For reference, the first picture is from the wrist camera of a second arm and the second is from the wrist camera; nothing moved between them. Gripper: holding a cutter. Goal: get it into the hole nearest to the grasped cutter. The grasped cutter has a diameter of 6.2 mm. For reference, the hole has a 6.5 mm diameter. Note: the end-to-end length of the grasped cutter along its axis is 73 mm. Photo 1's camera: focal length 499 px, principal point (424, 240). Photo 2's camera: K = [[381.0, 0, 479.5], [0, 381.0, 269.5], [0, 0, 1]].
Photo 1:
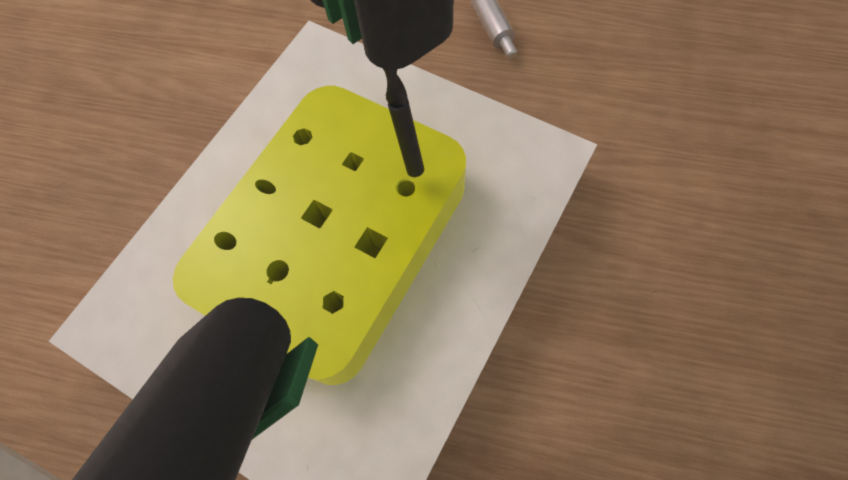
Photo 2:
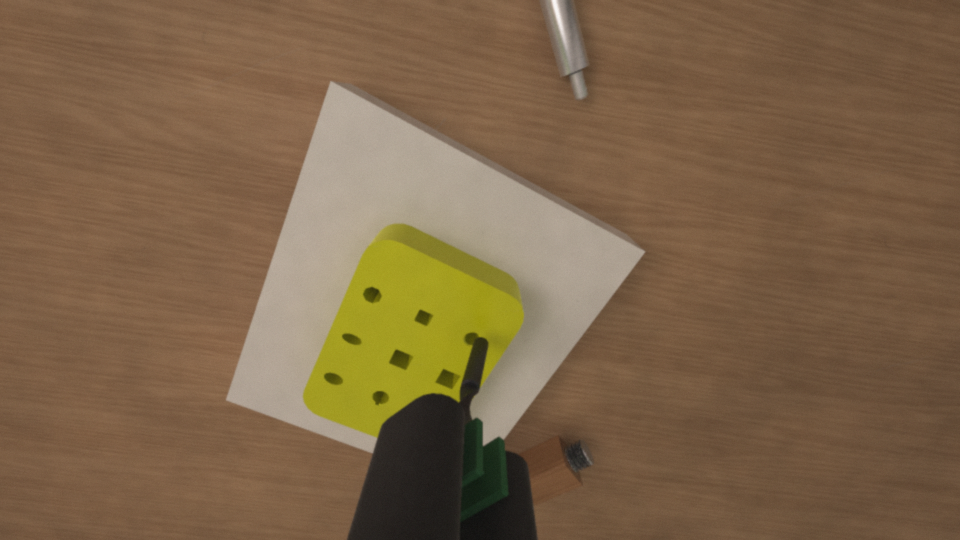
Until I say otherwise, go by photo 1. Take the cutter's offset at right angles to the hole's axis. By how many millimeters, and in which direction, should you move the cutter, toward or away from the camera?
2.2 mm toward the camera
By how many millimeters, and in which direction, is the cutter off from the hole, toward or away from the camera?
2.2 mm away from the camera
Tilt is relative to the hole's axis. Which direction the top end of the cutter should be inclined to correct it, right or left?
It should be inclined to the right.
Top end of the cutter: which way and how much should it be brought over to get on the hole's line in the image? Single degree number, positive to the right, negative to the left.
5°
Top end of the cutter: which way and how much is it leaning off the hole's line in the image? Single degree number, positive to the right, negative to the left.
-5°
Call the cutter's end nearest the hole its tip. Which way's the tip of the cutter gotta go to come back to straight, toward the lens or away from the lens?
Away
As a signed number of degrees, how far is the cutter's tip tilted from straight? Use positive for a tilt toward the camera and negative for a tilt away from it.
+10°
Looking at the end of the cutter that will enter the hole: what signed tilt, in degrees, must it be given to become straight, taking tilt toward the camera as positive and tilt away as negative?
-10°
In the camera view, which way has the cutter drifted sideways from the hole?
To the right
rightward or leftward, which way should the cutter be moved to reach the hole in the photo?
leftward
